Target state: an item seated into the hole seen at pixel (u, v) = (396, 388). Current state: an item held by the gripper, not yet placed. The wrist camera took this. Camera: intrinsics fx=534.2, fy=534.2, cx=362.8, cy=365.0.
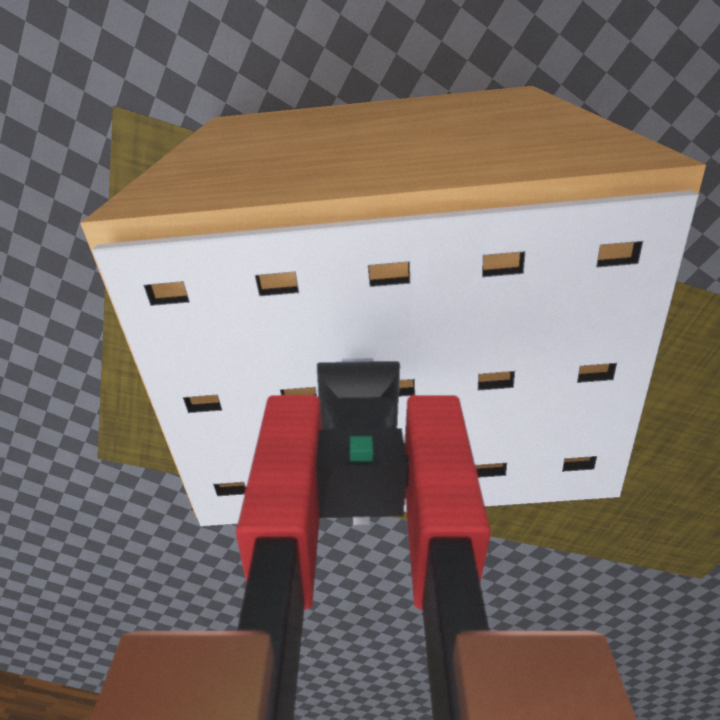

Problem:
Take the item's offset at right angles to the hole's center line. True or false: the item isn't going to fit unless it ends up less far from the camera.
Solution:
False
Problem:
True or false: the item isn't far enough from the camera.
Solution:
True
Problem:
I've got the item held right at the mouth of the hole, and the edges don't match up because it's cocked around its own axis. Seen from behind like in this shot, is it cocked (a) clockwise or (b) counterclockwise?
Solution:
a
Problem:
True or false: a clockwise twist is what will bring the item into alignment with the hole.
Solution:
False
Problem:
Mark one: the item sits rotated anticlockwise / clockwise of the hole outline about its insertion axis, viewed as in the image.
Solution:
clockwise
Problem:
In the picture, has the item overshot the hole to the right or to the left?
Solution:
It has overshot to the left.
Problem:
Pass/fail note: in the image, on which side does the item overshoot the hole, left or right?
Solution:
Left
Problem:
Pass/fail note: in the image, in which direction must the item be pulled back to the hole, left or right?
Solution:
Right
